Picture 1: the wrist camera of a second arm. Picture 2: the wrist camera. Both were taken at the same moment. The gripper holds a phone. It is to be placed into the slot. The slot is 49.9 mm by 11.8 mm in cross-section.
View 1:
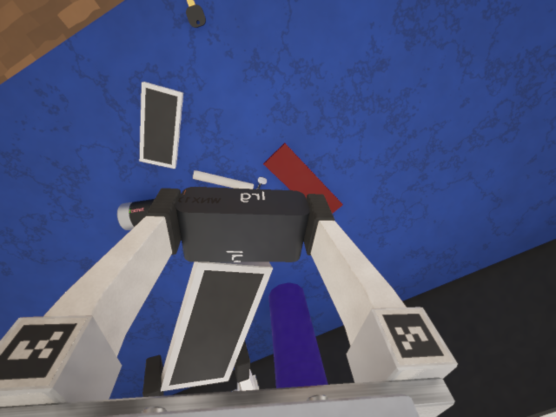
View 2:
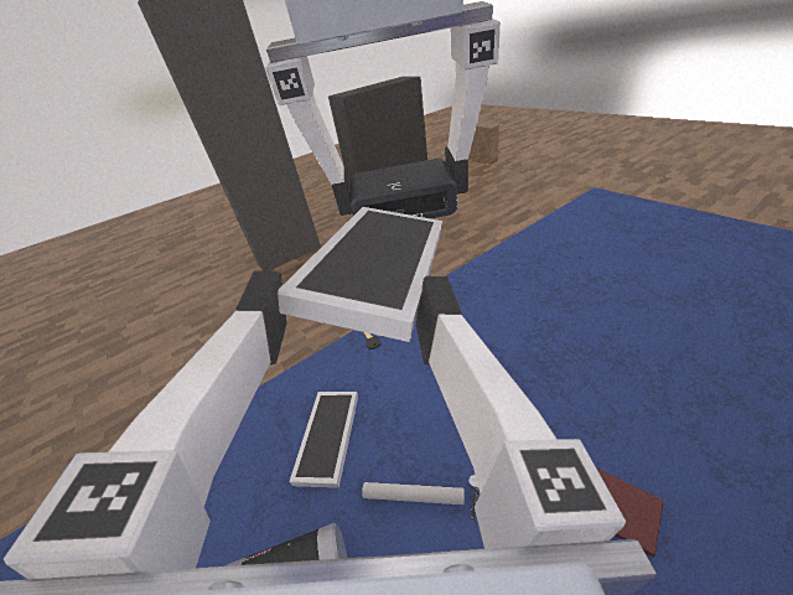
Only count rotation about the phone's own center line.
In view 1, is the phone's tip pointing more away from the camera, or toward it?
toward

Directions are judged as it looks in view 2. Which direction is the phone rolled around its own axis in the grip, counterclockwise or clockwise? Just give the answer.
clockwise
